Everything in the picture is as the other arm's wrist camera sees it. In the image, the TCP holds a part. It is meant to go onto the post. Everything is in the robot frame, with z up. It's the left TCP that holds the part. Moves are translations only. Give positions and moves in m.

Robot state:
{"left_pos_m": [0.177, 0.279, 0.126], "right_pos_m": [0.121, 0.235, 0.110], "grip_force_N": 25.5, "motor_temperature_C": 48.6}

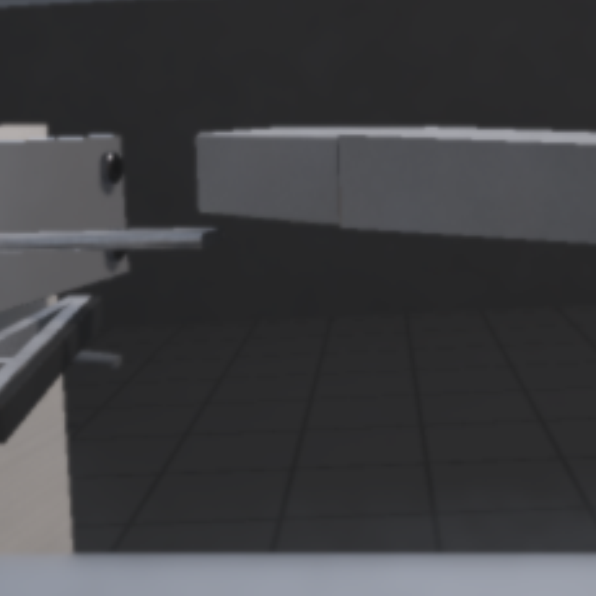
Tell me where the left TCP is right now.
[0.177, 0.279, 0.126]

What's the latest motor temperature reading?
48.6 C
